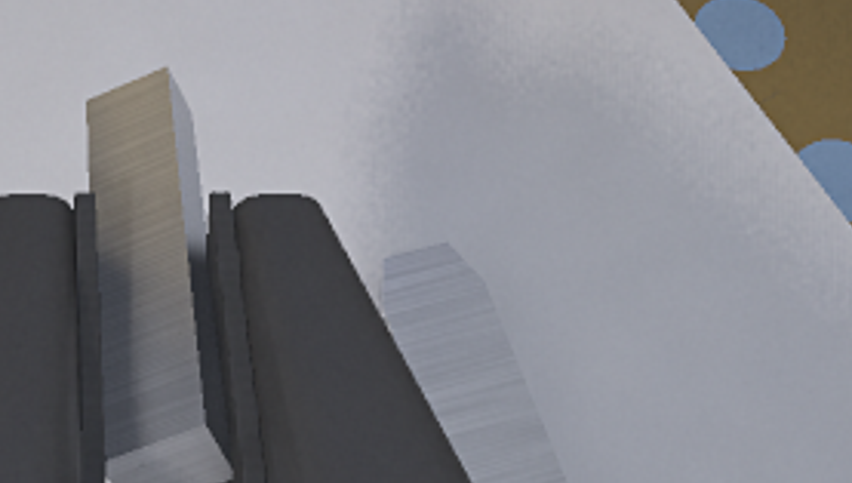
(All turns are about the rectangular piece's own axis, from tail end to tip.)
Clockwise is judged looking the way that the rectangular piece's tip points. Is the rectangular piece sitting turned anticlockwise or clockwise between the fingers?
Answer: anticlockwise
